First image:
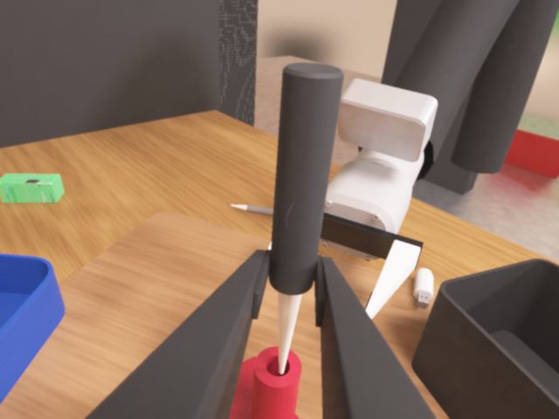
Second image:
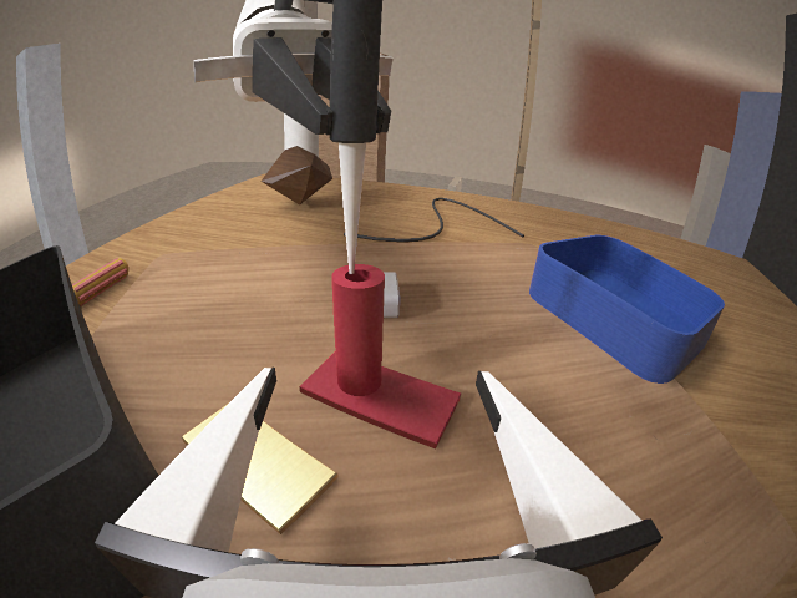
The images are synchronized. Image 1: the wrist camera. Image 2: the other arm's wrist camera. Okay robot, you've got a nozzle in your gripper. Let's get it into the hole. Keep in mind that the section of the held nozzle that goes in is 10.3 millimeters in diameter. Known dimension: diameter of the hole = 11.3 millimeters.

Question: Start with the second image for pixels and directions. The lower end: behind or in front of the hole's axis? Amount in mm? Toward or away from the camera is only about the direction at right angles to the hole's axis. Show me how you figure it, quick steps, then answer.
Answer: The second image: lower end at [351, 272], hole at [358, 275]
The first image: lower end at [281, 371], hole at [278, 365]
Let g be the gap along the axis, d the offset away from the second image's camera, and s the offset to the right in the second image
s ≈ -2.7 mm
In the second image it looks 1.2 mm out along the axis: 0.89 g + 0.46 d = 1.2
In the first image it looks -2.4 mm out along the axis: 0.6 g - 0.75 d + 0.28 s = -2.4
Solving: g = 0.2 mm, d = 2.3 mm
Answer: 2.3 mm behind
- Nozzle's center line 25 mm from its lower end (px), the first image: [285, 334]
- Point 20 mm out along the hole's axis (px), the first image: [280, 336]
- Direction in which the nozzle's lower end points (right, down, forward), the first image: [-0.07, 0.86, 0.51]
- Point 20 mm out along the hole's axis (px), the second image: [358, 229]
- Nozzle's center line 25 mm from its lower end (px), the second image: [351, 215]
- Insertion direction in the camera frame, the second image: [-0.05, 0.86, 0.51]
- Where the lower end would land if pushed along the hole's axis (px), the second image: [351, 273]
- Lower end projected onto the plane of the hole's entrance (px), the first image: [281, 372]
